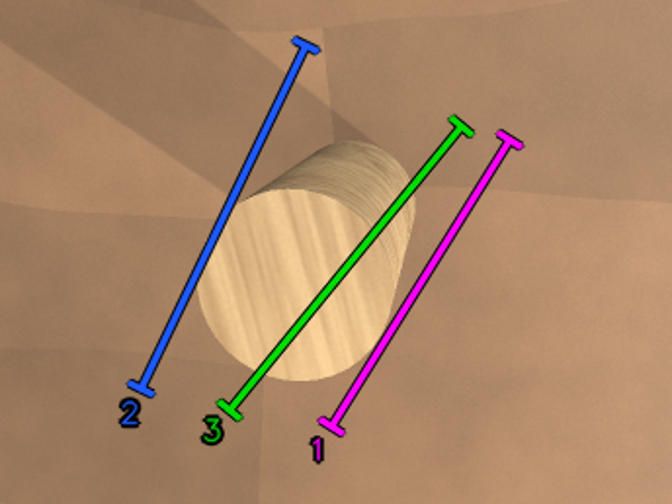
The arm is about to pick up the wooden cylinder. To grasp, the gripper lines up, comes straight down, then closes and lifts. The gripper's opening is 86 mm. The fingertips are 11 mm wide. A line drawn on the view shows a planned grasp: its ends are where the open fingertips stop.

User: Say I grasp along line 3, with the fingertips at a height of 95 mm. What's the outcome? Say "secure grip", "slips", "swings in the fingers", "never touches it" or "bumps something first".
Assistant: secure grip
